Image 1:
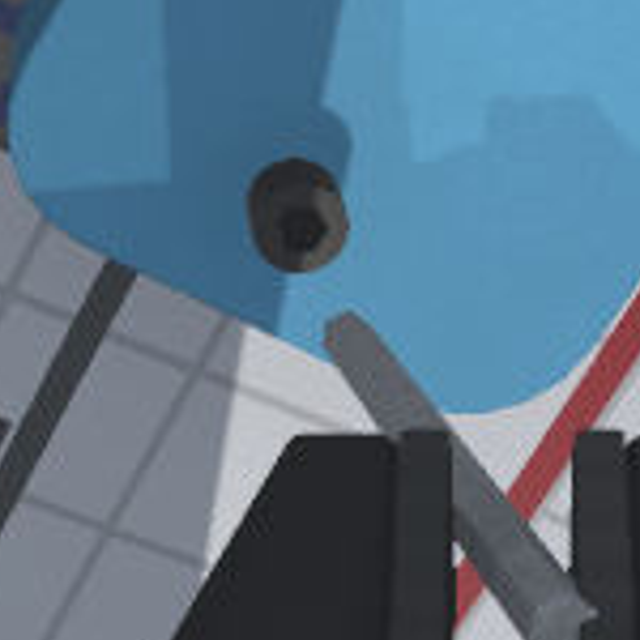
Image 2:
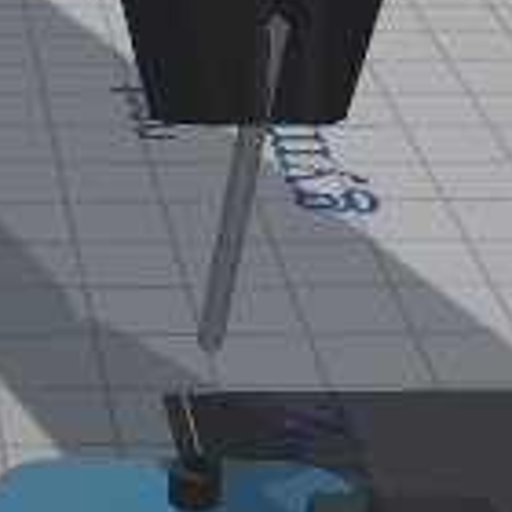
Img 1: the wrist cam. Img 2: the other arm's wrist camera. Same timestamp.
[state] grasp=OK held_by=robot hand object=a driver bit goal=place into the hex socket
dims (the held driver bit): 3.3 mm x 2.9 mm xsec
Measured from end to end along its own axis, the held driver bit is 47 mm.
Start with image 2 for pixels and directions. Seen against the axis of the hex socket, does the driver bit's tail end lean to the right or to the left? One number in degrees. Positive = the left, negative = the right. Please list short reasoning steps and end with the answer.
Tip at (208, 345)
30 mm back along its center line: (248, 147)
If it were straight, that would be at (228, 120)
The difference has a component of 22.3 px to the right
At about 8.58 px/mm, that's 22.3 / 8.58 = 2.6 mm
Its tail end leans asin(2.6 / 30) = 5° that way, so its tip points to the left
So: -5
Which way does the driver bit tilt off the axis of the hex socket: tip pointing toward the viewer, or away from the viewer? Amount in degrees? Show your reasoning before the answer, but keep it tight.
If it were straight, the driver bit would be seen about 62° from end-on
It's seen about 51° from end-on
Its tail end leans 62 - 51 = 11° toward the viewer, so its tip points away from the viewer
So: away, 11°
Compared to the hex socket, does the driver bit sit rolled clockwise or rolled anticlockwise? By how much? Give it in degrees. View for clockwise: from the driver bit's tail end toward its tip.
anticlockwise, 22°
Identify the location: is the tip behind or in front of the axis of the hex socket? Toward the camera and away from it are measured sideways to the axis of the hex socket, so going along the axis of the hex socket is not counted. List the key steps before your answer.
Image 2: tip at (208, 345), hex socket at (196, 466)
Image 1: tip at (345, 334), hex socket at (301, 229)
Let g be the gap along the axis, d the offset away from image 2's camera, and s the offset to the right in image 2
s ≈ 0.3 mm
In image 2 it looks 15.3 mm out along the axis: 0.86 g + 0.51 d = 15.3
In image 1 it looks 0.9 mm across the axis (right is positive): -0.8 d - 0.6 s = 0.9
Solving: g = 18.6 mm, d = -1.4 mm
So: in front
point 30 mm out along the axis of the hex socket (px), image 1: (361, 442)
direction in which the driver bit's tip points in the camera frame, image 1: [-0.27, -0.33, 0.91]
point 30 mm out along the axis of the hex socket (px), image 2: (214, 258)
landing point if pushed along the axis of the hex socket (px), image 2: (197, 471)
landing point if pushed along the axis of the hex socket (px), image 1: (309, 214)
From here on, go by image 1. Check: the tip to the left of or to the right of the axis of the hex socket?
right
